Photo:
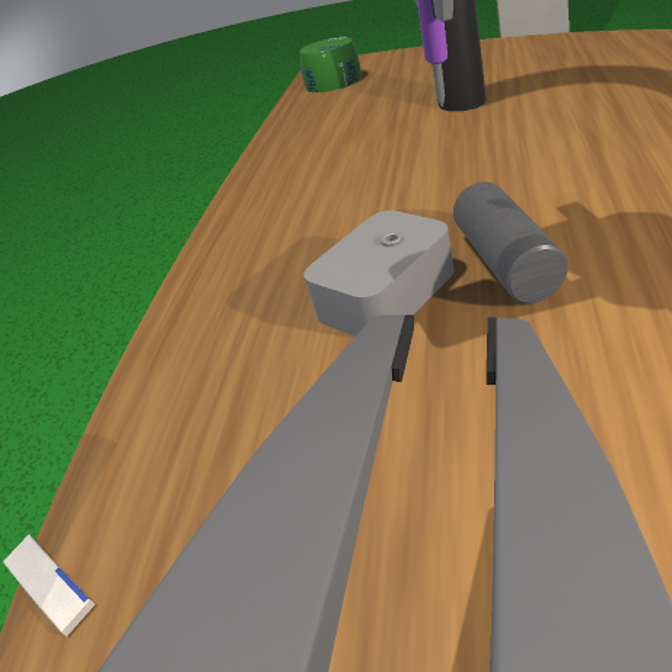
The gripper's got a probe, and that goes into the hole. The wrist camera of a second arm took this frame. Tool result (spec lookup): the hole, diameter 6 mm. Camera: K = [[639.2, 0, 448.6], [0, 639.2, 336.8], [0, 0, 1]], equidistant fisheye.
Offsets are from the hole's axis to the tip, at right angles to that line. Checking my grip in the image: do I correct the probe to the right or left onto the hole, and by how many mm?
Left, 33.7 mm

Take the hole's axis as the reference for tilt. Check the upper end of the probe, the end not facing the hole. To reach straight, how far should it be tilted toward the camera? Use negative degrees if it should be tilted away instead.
-9°

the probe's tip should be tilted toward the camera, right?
yes

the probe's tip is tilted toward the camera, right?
no

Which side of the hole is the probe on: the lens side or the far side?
the far side
